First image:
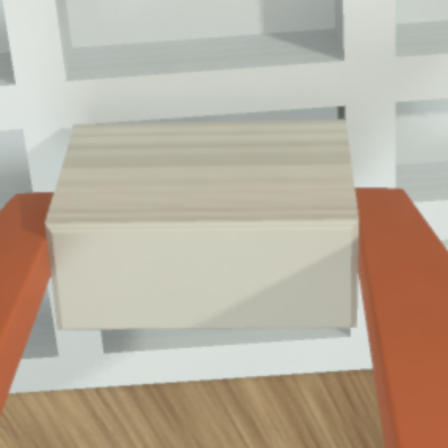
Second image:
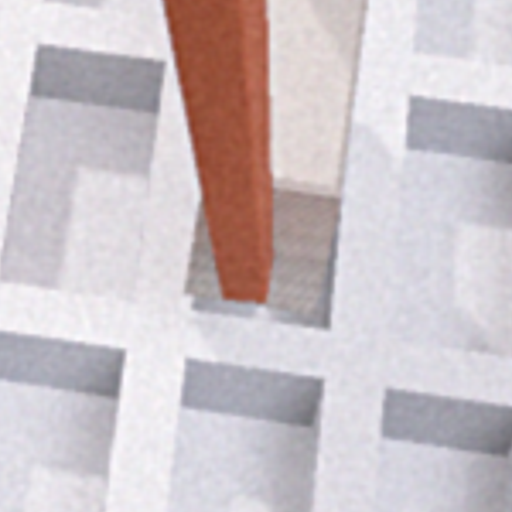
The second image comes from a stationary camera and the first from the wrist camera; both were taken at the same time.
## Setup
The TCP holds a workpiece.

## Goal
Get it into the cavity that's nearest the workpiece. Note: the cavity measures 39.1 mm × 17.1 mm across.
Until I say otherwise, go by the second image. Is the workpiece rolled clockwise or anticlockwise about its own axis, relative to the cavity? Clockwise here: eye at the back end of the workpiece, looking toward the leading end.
Clockwise

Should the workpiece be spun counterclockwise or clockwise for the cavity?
Counterclockwise

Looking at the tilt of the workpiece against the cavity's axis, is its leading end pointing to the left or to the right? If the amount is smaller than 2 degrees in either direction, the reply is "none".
none

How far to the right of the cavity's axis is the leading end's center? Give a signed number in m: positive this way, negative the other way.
-0.001

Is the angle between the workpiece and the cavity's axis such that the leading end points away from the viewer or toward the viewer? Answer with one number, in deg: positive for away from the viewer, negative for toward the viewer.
4

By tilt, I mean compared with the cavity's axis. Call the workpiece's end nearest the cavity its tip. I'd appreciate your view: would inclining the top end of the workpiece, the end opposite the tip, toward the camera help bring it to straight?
No
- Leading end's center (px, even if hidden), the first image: (211, 168)
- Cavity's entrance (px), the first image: (212, 167)
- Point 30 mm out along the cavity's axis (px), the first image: (218, 289)
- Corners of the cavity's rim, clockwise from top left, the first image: (72, 125), (345, 105), (347, 207), (86, 225)
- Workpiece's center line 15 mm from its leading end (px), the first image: (207, 224)
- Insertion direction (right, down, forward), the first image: [-0.01, -0.45, 0.89]
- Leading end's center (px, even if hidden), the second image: (266, 182)
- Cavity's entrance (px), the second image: (274, 195)
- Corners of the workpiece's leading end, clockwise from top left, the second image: (229, 59), (339, 76), (306, 312), (190, 293)
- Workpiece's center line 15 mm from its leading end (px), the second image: (280, 114)
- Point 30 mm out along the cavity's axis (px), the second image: (309, 45)
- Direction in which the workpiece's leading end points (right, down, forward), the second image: [0.05, 0.51, 0.86]
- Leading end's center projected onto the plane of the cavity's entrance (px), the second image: (264, 195)
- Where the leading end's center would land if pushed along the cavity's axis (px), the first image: (211, 159)

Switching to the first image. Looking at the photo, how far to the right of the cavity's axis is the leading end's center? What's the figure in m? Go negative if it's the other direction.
0.000

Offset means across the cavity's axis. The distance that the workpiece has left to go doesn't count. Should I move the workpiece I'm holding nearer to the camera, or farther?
I should move it farther.

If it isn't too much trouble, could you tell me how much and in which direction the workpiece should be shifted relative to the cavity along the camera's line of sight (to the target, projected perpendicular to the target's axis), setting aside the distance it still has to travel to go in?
1 mm away from the camera
